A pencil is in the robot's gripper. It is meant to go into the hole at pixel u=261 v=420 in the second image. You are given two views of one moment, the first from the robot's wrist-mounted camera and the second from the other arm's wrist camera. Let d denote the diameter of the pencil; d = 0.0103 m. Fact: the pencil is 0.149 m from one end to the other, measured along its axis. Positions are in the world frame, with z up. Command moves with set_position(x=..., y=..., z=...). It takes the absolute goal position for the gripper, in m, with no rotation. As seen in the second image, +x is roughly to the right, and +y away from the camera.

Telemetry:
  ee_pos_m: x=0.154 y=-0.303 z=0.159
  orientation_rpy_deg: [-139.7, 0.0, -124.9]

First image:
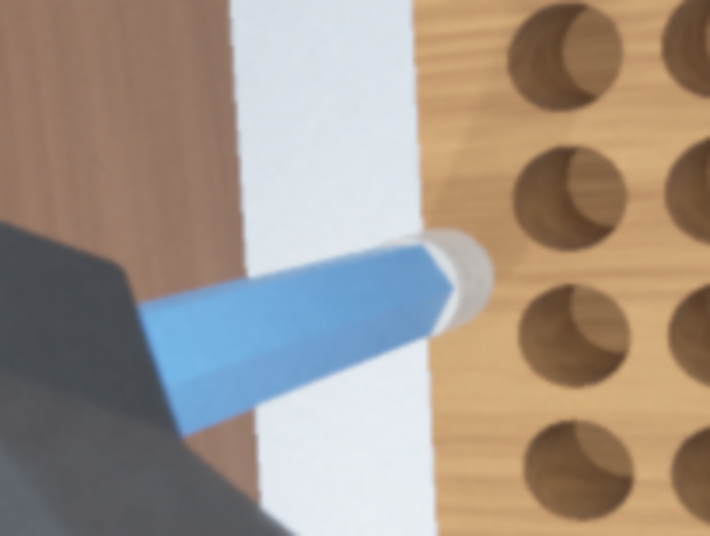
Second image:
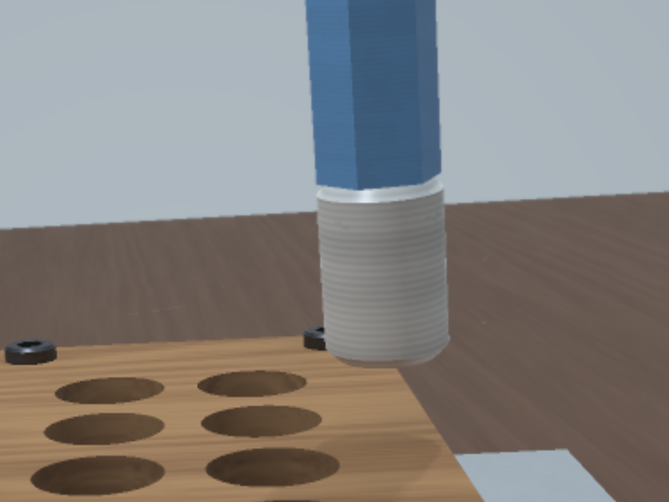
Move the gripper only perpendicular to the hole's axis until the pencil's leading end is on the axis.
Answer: set_position(x=0.144, y=-0.296, z=0.159)
